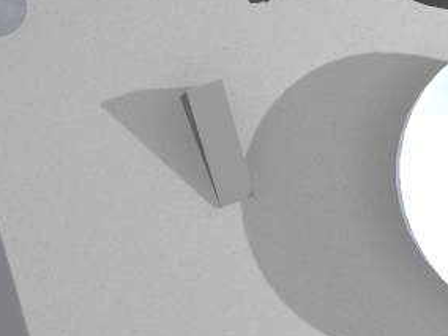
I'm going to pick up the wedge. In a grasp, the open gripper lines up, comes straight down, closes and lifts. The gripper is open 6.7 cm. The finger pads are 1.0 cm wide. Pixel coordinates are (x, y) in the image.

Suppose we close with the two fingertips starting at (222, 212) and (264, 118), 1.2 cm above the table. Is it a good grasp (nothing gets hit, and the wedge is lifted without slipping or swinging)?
No
